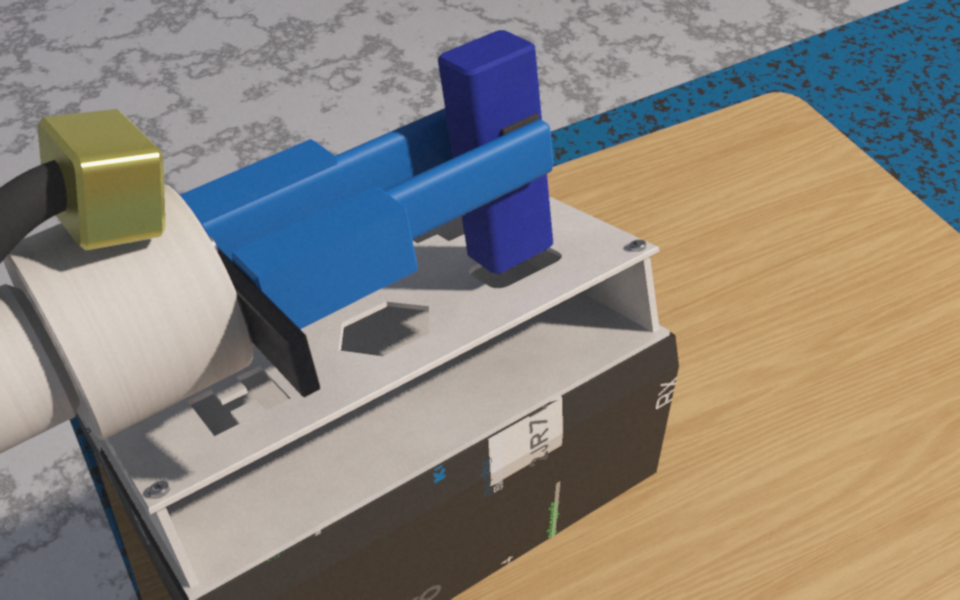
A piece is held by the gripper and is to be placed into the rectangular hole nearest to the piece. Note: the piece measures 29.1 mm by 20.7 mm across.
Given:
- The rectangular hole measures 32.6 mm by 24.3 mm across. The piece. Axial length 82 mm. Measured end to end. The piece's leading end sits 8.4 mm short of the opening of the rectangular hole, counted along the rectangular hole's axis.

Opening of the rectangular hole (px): (515, 263)
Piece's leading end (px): (510, 250)
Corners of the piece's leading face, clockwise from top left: (468, 255), (523, 226), (553, 245), (496, 275)
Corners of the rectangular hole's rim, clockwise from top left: (463, 270), (531, 237), (567, 256), (497, 291)
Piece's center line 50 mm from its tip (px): (496, 134)
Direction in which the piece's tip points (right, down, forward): [0.12, 0.79, 0.61]
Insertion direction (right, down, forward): [0.19, 0.84, 0.50]
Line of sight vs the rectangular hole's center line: 61 deg
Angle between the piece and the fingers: 90 deg
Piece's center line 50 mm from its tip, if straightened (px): (485, 128)
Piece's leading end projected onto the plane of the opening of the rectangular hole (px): (514, 269)
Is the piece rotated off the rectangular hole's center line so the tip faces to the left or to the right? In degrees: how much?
Left, 4 deg
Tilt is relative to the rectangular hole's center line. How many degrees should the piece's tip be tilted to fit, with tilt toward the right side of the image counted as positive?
4°
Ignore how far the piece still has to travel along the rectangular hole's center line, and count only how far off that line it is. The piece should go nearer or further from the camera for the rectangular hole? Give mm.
Further, 4.5 mm.
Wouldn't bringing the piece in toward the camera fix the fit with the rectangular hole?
No
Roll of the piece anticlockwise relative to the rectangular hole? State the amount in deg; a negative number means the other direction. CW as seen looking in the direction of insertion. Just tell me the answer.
2
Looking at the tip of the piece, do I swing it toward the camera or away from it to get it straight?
Toward
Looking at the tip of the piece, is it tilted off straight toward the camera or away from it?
Away
